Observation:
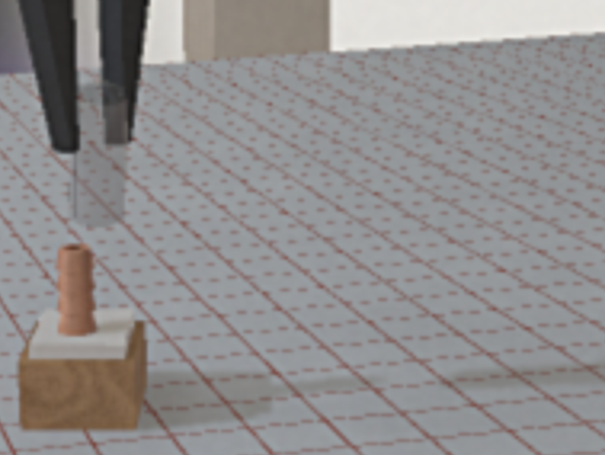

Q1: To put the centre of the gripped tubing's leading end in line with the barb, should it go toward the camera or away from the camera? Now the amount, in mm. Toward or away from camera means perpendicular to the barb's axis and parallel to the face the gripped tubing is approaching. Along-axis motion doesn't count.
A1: Unclear from this view: somewhere between 2.0 mm away and 20.0 mm away. A closer look or another angle would help.

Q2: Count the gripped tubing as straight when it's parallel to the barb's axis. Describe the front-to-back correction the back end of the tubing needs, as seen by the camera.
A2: Leaning away from the camera

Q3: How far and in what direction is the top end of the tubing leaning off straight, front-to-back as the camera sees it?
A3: 16.0° toward the camera

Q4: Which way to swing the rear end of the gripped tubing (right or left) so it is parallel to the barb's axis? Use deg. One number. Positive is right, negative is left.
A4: -1.6
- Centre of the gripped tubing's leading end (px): [97, 214]
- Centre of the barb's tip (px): [74, 247]
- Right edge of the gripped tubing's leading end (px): [125, 214]
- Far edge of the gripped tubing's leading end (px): [96, 200]
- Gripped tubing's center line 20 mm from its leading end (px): [97, 159]
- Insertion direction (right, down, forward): [0.05, 0.96, 0.29]
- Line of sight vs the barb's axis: 75.9°
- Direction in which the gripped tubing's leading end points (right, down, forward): [0.03, 0.84, 0.54]
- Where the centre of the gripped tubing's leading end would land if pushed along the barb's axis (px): [98, 252]
